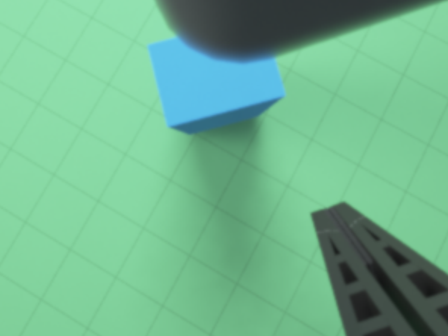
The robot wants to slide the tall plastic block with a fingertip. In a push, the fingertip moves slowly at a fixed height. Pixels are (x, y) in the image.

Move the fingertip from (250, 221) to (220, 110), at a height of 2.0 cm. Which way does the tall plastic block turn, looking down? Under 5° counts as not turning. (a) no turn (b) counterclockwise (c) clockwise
a
